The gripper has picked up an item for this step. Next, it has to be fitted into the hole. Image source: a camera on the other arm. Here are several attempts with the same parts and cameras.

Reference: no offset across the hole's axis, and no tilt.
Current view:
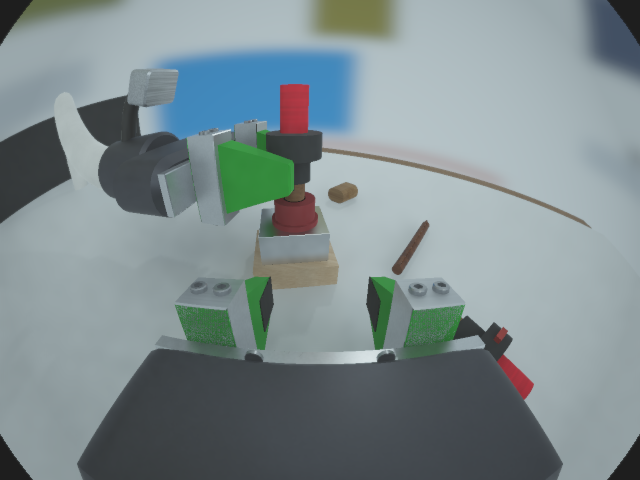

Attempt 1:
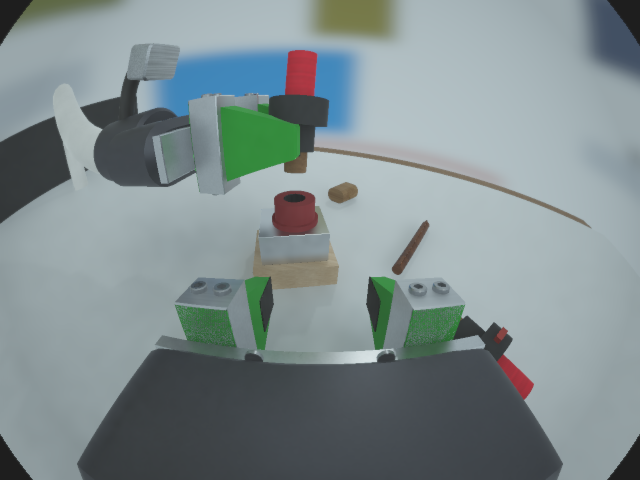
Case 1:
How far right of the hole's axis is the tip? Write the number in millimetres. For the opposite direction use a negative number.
0
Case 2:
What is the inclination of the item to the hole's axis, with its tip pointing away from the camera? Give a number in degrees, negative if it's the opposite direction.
-8
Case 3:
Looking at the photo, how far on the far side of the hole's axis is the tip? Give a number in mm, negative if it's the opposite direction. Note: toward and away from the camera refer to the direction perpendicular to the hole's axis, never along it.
-8
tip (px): (295, 171)
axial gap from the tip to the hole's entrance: 19 mm

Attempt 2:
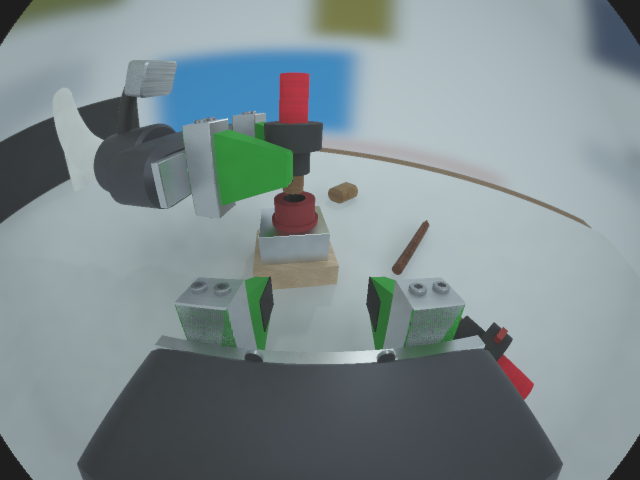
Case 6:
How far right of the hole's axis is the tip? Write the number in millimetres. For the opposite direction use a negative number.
-1
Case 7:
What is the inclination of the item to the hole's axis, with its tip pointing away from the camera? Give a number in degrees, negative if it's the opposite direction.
0
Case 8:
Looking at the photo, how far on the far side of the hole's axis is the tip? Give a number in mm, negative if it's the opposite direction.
-3
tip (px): (293, 190)
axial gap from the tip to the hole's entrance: 6 mm

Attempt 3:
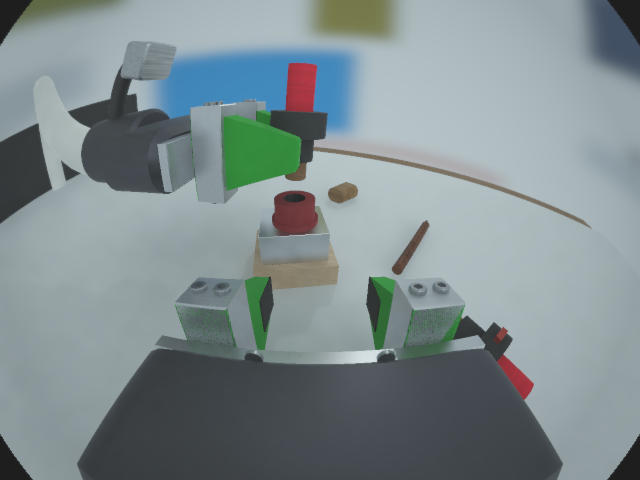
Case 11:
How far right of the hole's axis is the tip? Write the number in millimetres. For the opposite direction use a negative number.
1
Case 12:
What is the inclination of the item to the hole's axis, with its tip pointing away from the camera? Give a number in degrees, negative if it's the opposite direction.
0
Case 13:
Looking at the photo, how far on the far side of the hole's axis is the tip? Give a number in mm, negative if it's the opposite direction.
2
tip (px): (295, 177)
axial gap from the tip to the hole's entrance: 12 mm

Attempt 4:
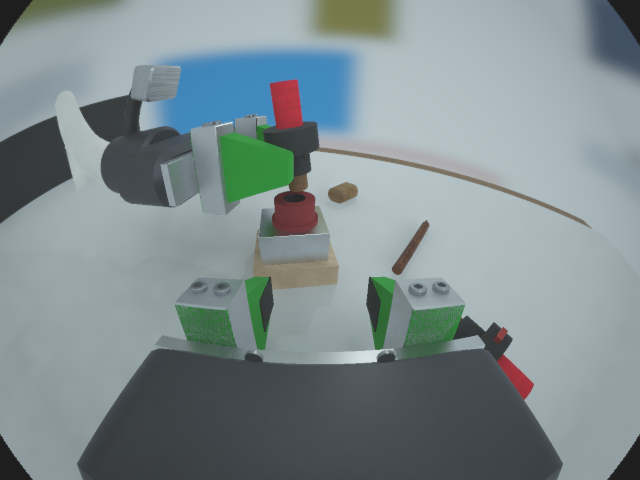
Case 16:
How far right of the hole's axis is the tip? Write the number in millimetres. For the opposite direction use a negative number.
3
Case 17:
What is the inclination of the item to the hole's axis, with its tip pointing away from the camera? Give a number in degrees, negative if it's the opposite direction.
4
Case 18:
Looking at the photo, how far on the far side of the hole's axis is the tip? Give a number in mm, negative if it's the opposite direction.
8
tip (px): (298, 187)
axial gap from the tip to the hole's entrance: 3 mm

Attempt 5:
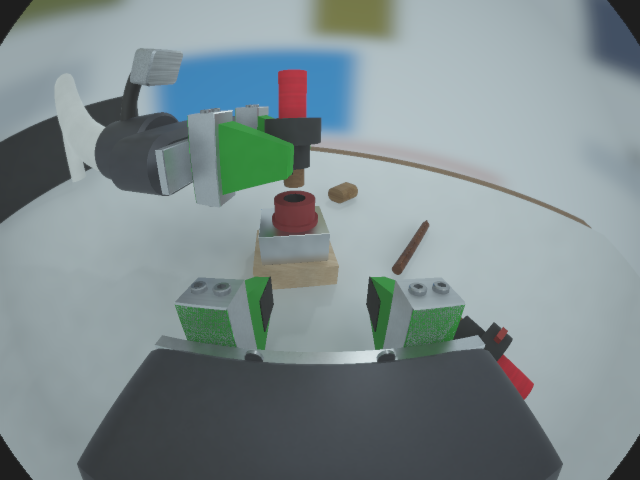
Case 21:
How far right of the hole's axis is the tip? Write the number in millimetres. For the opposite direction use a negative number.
0
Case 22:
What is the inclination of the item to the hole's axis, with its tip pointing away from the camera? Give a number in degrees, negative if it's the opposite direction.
-3
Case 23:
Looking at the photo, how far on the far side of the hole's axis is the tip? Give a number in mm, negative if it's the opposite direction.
0
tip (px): (294, 185)
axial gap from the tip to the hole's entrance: 8 mm

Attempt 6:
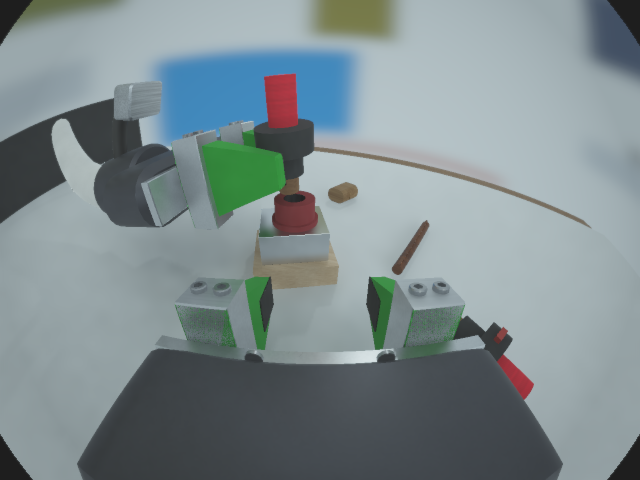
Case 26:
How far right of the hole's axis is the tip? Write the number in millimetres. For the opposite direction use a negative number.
-3
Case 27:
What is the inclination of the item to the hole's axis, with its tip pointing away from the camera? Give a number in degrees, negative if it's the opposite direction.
9
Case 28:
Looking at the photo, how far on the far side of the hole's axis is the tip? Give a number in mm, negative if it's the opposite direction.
-1
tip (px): (289, 189)
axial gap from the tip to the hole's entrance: 5 mm

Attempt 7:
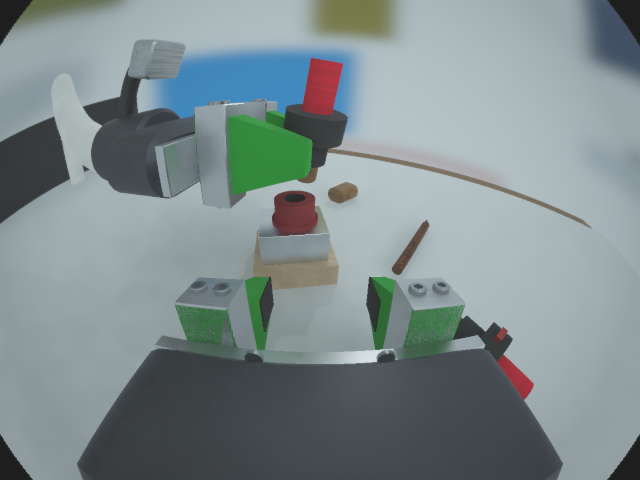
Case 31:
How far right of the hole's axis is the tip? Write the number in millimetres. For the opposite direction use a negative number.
6
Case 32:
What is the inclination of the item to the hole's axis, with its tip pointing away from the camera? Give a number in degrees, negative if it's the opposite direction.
11
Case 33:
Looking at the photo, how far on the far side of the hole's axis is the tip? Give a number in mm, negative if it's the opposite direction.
-2
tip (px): (305, 178)
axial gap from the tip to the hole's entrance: 13 mm
